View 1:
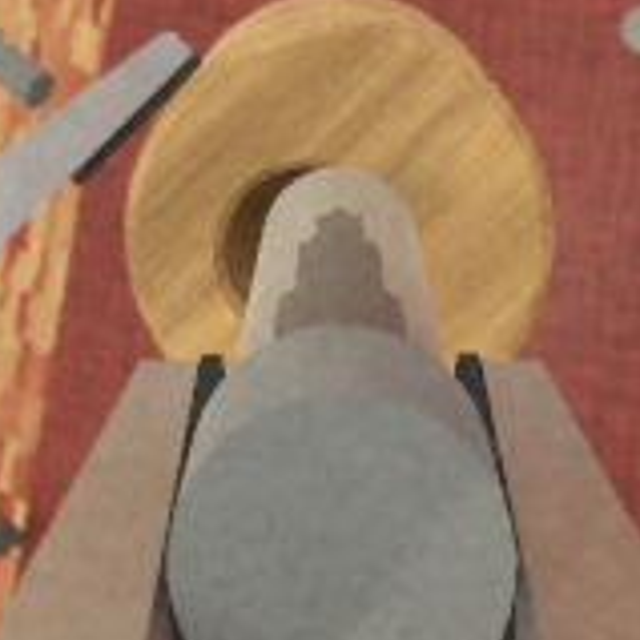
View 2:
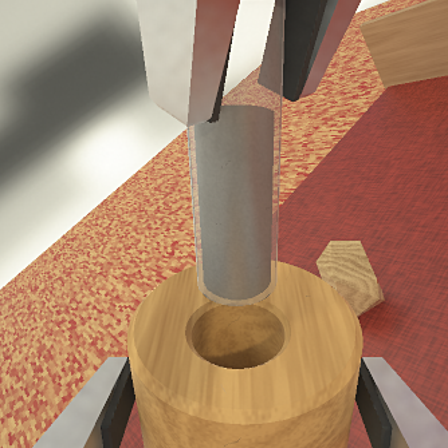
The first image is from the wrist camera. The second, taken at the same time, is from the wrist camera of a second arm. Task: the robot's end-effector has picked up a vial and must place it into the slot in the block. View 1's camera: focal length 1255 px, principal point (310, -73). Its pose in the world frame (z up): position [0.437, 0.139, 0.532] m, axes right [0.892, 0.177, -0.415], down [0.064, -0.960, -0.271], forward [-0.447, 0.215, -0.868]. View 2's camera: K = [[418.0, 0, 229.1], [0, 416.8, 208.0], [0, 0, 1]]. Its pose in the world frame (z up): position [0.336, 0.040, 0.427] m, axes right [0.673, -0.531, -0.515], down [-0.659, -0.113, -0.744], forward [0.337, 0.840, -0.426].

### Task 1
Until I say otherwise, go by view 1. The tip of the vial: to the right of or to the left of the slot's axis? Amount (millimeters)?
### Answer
right, 4.6 mm

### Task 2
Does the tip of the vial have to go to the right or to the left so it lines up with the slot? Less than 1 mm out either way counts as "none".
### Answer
left

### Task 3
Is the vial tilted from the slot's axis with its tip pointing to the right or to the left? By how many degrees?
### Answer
0°

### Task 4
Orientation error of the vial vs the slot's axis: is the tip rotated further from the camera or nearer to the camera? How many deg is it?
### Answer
0°

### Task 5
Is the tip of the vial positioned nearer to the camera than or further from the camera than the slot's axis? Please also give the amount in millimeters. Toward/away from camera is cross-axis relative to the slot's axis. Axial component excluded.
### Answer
nearer, 5.1 mm

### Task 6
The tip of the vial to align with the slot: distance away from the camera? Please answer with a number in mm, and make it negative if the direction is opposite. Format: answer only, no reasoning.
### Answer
5.1

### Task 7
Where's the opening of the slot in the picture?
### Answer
(307, 254)

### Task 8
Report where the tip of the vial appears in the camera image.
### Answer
(339, 241)

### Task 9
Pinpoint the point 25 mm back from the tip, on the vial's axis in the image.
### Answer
(339, 298)

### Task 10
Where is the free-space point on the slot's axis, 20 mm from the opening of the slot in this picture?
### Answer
(304, 297)

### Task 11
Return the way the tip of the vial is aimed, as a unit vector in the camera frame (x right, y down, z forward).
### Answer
[0.02, -0.03, 1.00]

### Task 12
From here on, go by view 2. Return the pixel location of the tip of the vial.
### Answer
(237, 283)

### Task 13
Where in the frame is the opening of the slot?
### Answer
(238, 328)

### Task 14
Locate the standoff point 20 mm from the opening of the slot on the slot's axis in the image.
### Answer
(236, 267)

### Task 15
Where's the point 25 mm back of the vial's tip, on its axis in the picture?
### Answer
(235, 202)

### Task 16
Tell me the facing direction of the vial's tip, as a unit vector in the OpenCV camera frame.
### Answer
[0.02, 0.90, 0.43]

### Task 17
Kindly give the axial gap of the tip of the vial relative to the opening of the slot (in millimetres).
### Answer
10.1 mm

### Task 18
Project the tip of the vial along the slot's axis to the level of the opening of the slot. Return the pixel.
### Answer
(237, 312)

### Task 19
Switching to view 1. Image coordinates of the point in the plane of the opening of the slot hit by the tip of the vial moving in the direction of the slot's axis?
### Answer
(338, 222)
